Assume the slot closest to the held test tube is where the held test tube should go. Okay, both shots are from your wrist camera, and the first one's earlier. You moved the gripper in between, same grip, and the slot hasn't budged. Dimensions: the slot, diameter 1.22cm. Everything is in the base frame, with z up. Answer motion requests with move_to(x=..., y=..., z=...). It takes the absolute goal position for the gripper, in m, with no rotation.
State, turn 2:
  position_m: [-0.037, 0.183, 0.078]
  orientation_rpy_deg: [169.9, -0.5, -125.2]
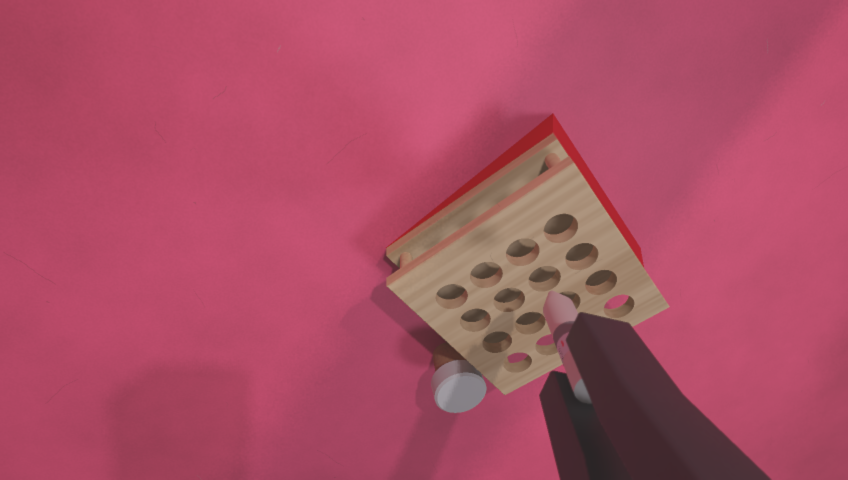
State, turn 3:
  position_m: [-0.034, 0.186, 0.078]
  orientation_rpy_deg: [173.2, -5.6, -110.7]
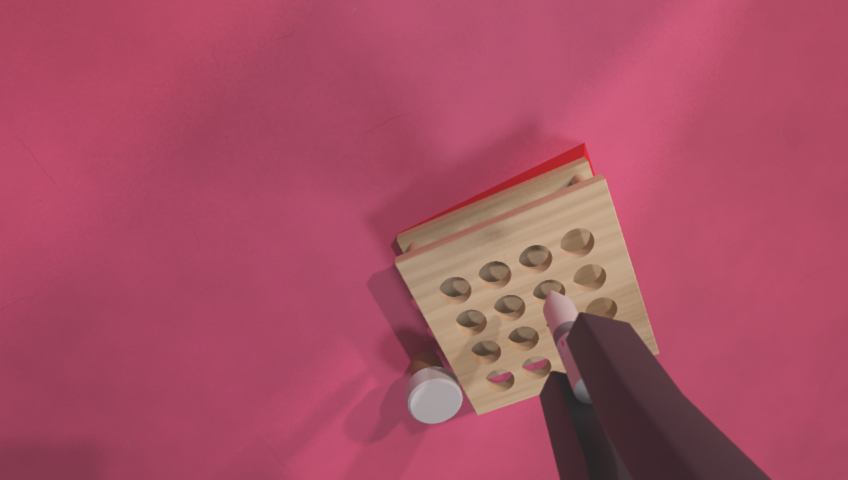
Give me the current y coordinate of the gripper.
0.186 m
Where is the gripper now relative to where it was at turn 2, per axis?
[0.003, 0.003, 0.000]
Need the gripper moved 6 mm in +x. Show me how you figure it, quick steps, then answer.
Now at [-0.034, 0.186, 0.078]
Move by [0.006, 0.000, 0.000]
x: -0.034 + 0.006 = -0.028
y: 0.186 + 0.000 = 0.186
z: 0.078 + 0.000 = 0.078
Answer: move_to(x=-0.028, y=0.186, z=0.078)
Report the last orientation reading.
[173.2, -5.6, -110.7]
